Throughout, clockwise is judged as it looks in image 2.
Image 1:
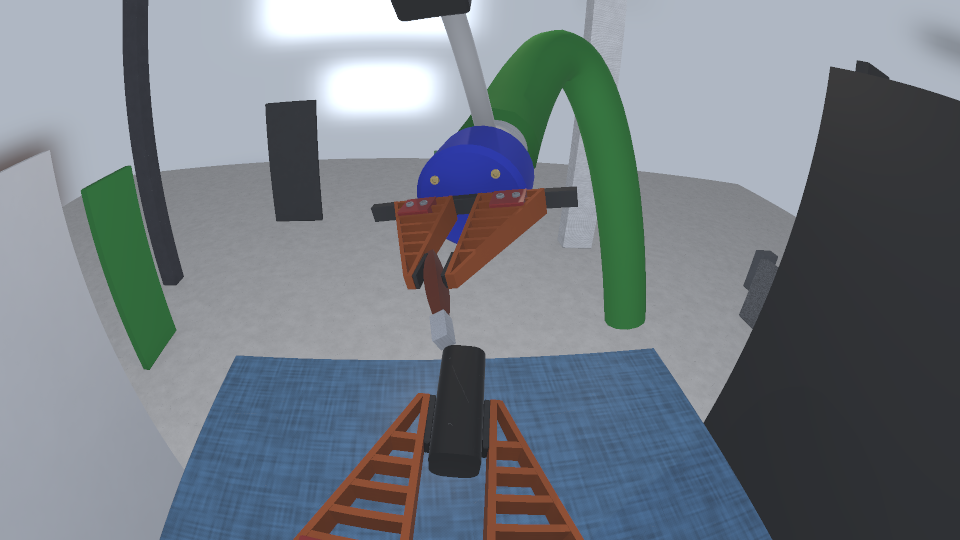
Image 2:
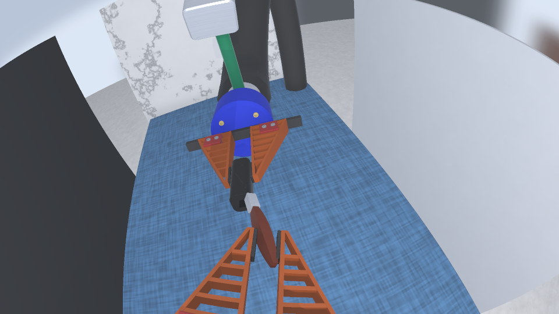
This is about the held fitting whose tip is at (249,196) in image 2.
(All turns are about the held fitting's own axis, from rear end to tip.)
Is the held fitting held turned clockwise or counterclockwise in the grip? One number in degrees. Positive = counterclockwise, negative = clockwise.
-16

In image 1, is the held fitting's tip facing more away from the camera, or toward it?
Toward
